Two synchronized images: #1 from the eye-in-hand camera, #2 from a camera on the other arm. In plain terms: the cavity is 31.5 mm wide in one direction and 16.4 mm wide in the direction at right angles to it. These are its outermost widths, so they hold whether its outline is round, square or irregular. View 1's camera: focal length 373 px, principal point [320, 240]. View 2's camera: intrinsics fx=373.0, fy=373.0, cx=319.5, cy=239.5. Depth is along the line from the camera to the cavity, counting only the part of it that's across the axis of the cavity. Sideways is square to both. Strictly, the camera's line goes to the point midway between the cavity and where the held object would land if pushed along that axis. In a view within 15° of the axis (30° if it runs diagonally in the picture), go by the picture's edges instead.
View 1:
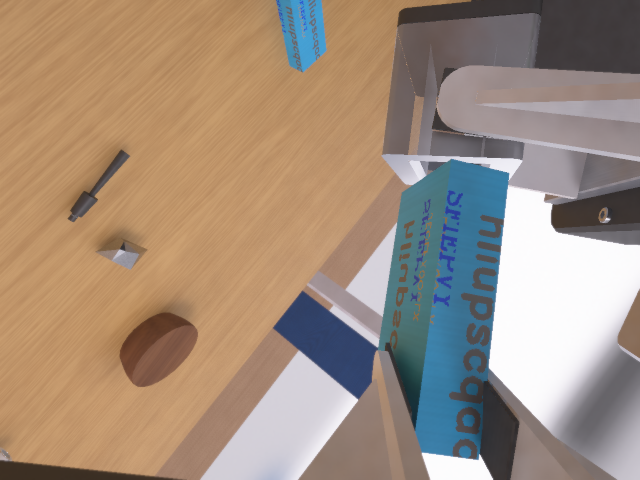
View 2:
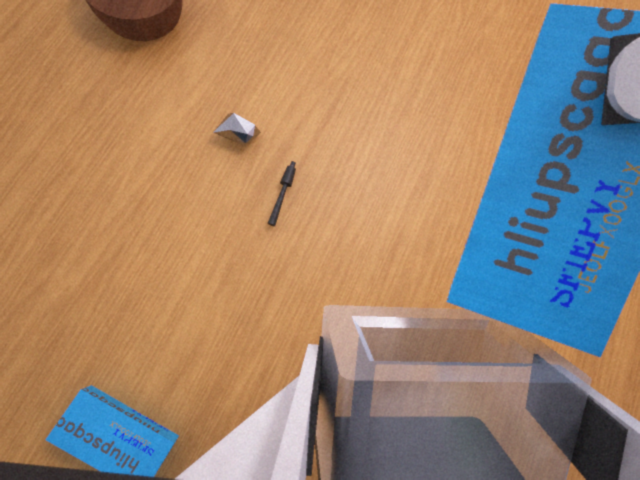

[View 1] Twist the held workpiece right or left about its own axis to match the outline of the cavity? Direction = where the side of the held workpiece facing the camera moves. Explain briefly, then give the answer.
Across its leading end, its midline runs from [422, 177] to [473, 189]
Matched to the cavity, that would run from [420, 182] to [477, 185]
So it's rolled about 28° right
Answer: Left

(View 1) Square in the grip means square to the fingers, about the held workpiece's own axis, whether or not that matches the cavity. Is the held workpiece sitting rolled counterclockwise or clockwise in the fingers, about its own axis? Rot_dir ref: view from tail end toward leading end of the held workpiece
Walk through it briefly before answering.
Across its leading end, its midline runs from [422, 177] to [473, 189]
Square in the fingers, that would run from [421, 179] to [475, 188]
So it's rolled about 11° clockwise
Answer: Clockwise

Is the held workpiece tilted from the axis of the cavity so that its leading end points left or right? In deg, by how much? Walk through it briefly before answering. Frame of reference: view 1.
Leading end at [448, 183]
50 mm back along its center line: [421, 383]
If it were straight, that would be at [424, 375]
The difference has a component of 1.4 px left
At about 4.24 px/mm, that's 1.4 / 4.24 = 0.3 mm
Its tail end leans asin(0.3 / 50) = 0° that way
Answer: 0°

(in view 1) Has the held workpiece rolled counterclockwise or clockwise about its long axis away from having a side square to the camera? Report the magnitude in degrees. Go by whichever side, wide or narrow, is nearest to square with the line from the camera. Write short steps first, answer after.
Across its leading end, its midline runs from [422, 177] to [473, 189]
Square to the camera, that would run from [420, 181] to [477, 186]
So it's rolled about 26° clockwise
Answer: Clockwise, 26°

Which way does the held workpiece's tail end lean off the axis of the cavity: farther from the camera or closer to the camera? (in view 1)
Closer

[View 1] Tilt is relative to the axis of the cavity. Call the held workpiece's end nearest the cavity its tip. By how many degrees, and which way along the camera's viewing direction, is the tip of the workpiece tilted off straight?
11° away from the camera

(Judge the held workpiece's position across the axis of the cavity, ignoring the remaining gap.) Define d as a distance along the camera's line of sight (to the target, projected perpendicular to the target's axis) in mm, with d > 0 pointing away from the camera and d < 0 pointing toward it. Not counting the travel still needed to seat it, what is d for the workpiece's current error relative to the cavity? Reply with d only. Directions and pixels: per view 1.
-16.6

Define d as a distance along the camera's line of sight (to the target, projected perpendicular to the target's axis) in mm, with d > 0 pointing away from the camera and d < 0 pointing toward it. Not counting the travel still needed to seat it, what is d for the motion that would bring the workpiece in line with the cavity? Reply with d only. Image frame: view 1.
16.6
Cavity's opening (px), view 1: [449, 175]
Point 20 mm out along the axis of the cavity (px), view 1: [441, 241]
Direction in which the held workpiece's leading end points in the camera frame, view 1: [0.18, -0.97, 0.15]
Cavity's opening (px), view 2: [437, 337]
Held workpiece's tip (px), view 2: [514, 318]
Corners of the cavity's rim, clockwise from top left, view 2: [360, 319], [486, 322], [528, 358], [376, 355]
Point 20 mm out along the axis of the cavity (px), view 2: [451, 249]
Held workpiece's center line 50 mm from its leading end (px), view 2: [606, 84]
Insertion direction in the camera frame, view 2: [-0.07, 0.97, 0.22]
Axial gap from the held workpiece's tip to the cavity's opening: 5.3 mm
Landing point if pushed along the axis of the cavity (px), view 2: [510, 340]
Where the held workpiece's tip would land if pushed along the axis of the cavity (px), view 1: [450, 163]

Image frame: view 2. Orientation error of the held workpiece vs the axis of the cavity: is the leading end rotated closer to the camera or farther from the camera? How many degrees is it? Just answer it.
Closer, 5°

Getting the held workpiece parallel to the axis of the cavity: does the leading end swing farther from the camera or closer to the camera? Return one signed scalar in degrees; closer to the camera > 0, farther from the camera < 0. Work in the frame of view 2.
-5

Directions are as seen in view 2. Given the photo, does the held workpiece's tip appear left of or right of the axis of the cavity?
Right
